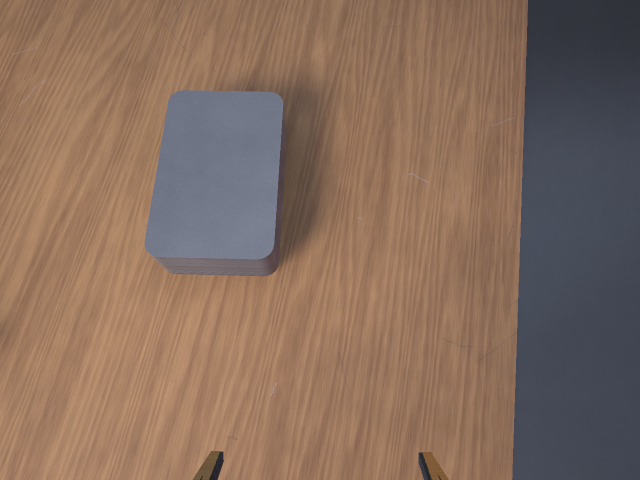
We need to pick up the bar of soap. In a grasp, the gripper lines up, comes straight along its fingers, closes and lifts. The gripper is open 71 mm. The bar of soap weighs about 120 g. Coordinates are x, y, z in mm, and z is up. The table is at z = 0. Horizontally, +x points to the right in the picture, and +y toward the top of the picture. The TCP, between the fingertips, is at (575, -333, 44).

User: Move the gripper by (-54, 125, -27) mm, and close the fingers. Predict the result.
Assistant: It's held firmly, and lifts cleanly.

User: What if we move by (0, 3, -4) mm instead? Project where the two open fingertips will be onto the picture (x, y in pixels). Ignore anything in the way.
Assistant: (226, 447) and (415, 447)

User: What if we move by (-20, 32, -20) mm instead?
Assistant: (192, 370) and (358, 370)
